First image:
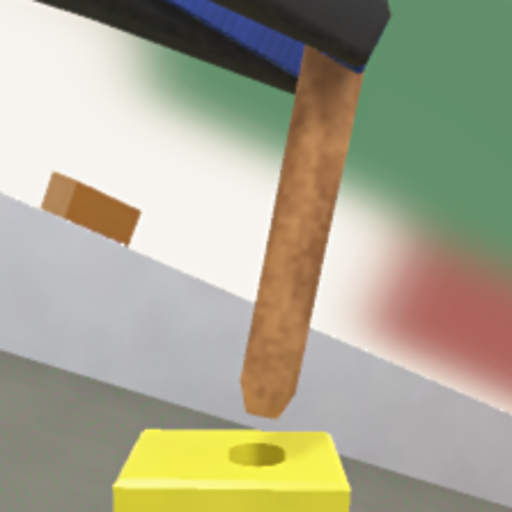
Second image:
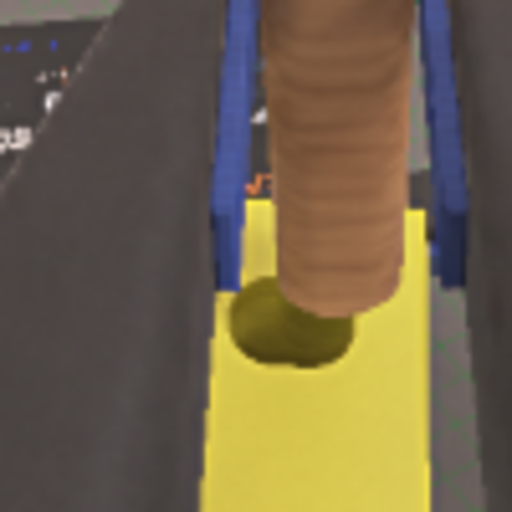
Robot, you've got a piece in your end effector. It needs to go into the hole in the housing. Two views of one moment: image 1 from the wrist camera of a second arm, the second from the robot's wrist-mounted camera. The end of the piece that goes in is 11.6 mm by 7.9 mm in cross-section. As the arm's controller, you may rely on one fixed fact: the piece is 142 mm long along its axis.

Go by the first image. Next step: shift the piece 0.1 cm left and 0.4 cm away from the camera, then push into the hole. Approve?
Not yet. Tilt the piece's rear end 10° left and 8° towards the camera, pivoting on its leading end. Roll it 4° clockwise, as seen from its rear end. Then make that move, and guide it straight in.
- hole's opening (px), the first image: (256, 454)
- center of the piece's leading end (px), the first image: (261, 414)
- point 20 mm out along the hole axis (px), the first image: (259, 320)
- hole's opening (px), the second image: (291, 321)
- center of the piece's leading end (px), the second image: (340, 293)
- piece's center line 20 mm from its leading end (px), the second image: (339, 175)
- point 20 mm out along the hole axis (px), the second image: (314, 249)
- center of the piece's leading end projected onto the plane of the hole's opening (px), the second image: (331, 317)
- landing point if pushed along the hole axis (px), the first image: (260, 461)

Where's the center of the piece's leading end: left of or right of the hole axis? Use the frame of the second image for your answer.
right

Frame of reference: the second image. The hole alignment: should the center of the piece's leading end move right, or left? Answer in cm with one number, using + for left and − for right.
0.4
